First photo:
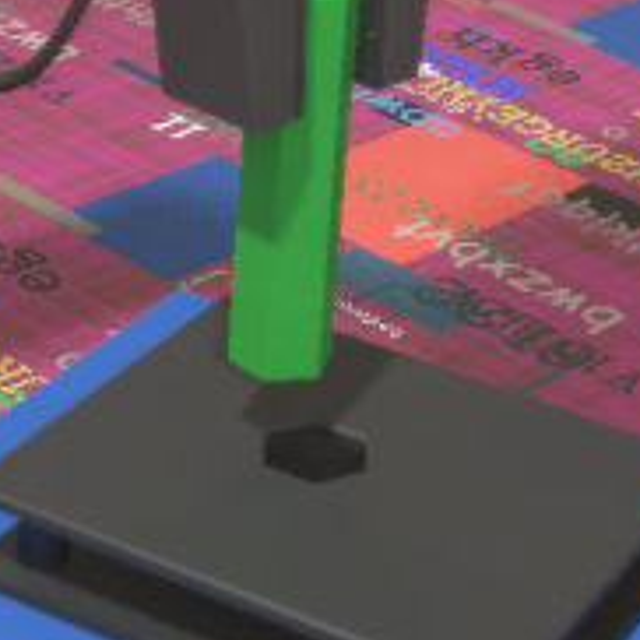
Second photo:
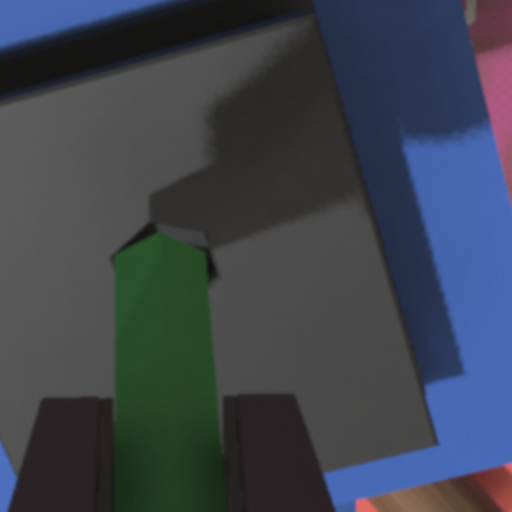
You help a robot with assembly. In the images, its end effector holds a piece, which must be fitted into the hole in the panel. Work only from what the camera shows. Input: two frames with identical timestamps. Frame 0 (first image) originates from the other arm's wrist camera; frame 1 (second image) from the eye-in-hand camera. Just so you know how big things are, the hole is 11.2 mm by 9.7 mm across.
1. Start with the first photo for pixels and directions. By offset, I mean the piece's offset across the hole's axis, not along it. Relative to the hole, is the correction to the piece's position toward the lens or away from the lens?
Toward the lens

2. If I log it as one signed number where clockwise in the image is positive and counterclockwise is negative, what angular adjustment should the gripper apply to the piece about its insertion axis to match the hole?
-15.7°

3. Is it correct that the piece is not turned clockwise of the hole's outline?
No

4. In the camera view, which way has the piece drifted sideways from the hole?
To the left

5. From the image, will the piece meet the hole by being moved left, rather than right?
No

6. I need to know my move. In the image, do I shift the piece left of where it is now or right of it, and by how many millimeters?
Right of it, 4 mm
